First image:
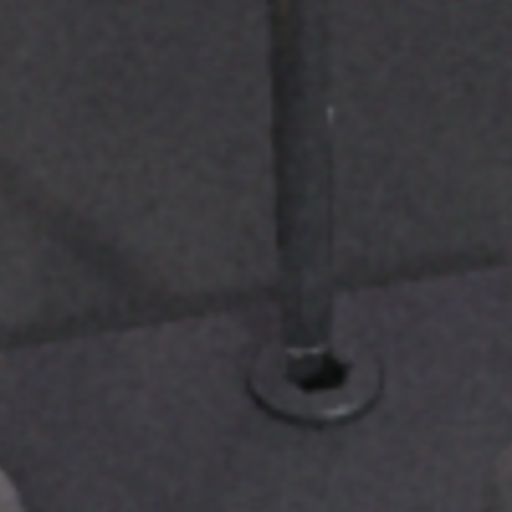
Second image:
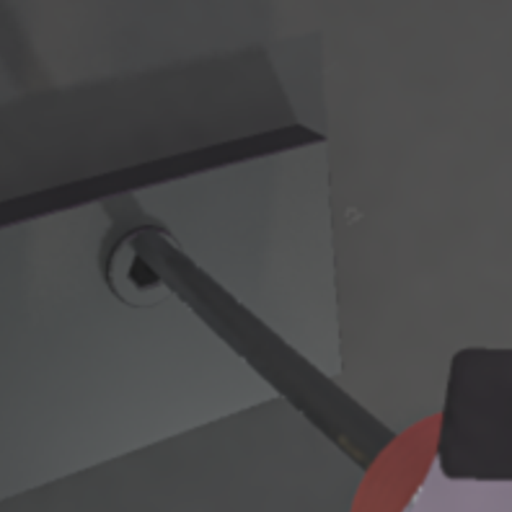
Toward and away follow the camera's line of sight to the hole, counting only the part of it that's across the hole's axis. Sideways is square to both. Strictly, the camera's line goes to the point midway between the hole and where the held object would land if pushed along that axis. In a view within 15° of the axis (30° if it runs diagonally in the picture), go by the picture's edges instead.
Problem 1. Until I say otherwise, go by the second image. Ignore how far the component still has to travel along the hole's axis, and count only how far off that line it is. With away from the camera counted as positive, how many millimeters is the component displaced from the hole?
-2.7 mm
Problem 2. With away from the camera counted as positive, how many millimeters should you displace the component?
2.7 mm
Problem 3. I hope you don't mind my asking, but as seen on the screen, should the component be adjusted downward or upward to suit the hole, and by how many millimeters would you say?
Downward, 2.5 mm
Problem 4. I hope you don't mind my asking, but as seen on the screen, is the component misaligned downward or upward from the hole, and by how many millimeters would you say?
Upward, 2.5 mm
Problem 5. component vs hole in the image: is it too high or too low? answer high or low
high
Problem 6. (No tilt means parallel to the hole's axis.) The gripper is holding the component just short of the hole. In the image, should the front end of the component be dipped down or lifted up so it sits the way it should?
down
